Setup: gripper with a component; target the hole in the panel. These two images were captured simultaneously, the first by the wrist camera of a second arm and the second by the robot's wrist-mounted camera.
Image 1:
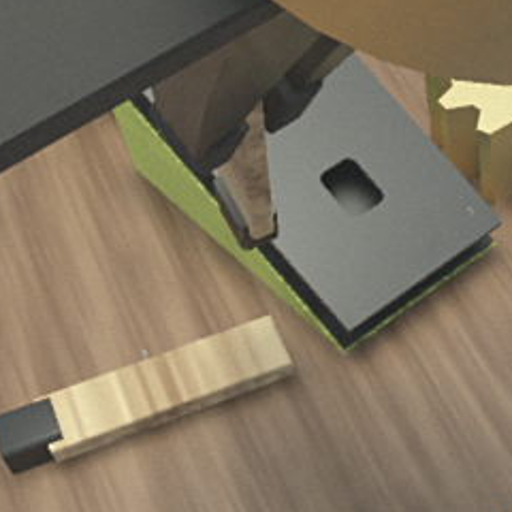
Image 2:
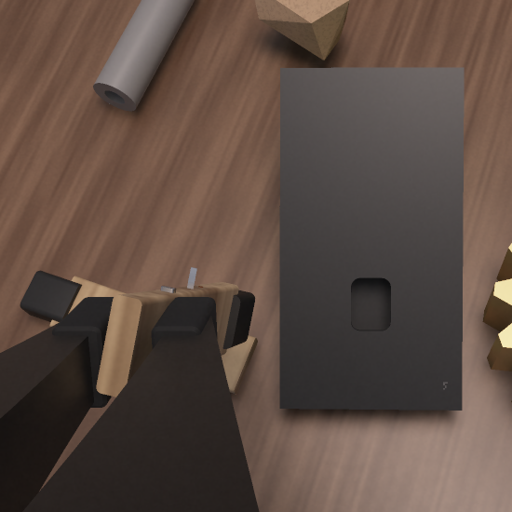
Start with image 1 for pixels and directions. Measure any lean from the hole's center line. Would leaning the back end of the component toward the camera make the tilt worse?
Yes
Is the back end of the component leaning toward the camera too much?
Yes
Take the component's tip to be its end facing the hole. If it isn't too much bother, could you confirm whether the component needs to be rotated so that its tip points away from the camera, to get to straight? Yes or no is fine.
No
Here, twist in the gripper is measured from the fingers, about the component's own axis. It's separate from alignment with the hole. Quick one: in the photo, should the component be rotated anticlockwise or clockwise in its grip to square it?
It should be rotated anticlockwise in its grip.
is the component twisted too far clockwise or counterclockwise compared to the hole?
clockwise
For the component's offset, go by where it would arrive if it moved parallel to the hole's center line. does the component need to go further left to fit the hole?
no
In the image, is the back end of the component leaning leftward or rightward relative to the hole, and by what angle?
Leftward, 4°
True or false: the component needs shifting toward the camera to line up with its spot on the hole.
False
